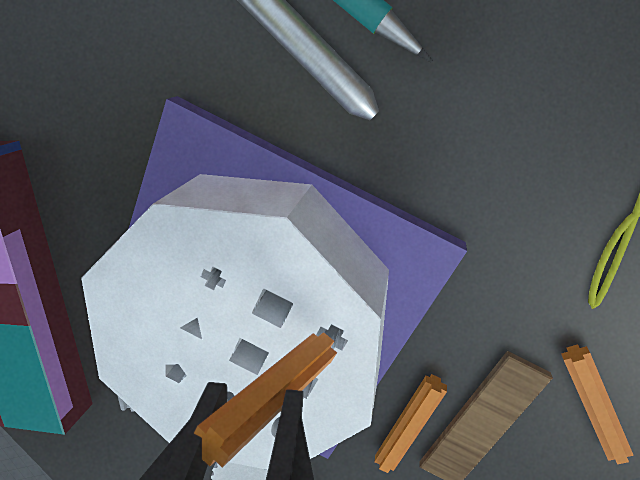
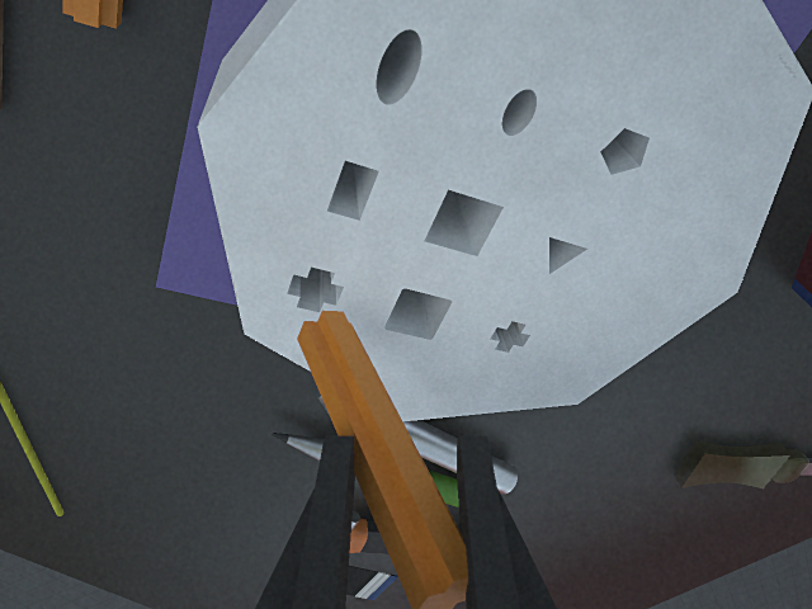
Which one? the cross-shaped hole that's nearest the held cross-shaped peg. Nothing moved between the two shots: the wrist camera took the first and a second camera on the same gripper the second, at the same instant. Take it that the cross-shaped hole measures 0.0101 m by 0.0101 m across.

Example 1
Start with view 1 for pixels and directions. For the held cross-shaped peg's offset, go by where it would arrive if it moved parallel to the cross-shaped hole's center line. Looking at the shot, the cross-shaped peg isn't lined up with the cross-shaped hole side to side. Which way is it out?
Left

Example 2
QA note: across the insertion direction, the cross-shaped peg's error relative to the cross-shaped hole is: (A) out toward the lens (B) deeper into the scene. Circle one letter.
A

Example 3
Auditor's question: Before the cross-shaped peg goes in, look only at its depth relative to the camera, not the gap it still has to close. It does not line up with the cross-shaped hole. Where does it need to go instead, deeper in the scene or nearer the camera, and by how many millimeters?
Deeper in the scene, 2.3 mm

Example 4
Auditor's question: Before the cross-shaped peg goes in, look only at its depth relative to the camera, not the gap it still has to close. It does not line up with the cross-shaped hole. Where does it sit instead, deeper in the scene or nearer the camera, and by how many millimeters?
Nearer the camera, 2.3 mm

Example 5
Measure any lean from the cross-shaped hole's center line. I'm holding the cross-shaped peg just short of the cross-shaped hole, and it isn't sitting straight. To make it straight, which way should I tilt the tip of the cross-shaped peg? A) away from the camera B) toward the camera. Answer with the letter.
B

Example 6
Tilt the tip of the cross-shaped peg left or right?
Left

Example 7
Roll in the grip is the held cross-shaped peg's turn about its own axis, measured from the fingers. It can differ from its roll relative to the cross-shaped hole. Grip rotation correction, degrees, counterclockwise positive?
+25°
